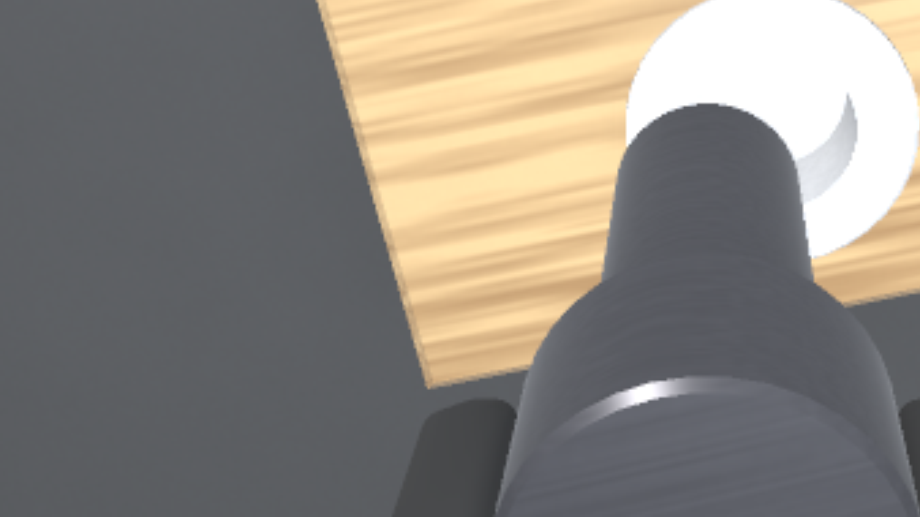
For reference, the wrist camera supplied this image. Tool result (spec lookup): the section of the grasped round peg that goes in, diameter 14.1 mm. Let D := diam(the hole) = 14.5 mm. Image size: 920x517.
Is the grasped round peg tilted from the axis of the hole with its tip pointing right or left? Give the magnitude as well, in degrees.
0°
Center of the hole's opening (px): (772, 131)
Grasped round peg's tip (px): (707, 190)
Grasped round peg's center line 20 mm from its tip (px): (707, 337)
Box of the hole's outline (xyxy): [688, 51, 857, 209]
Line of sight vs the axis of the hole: 24°
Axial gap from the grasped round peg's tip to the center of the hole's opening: 11.0 mm
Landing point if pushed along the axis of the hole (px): (707, 131)
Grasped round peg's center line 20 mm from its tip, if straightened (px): (707, 337)
